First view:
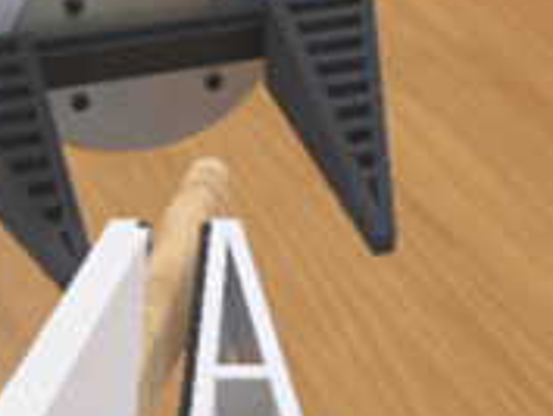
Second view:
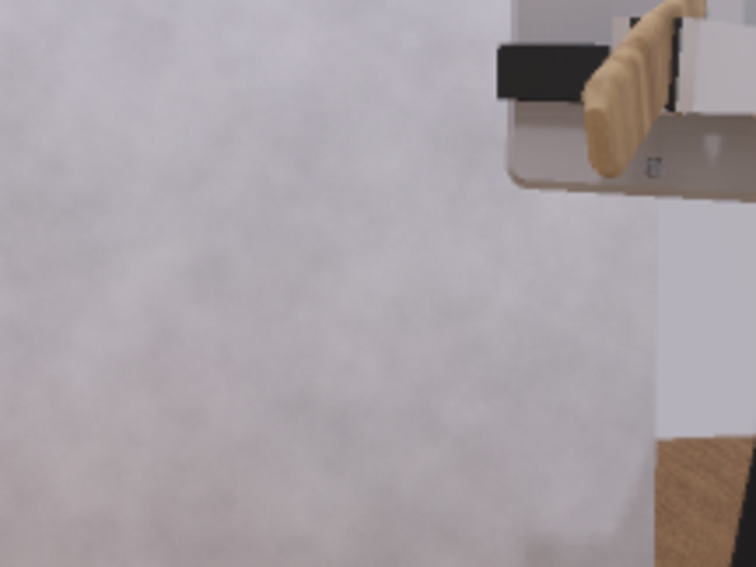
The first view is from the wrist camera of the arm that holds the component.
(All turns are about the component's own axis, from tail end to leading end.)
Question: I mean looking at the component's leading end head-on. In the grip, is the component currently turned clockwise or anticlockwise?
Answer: Anticlockwise

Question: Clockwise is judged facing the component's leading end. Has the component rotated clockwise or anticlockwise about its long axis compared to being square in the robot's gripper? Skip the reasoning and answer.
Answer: Anticlockwise

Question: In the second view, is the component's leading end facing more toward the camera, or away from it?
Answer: Toward

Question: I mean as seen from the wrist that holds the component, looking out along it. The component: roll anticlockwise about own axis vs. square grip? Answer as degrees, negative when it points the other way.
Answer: -5
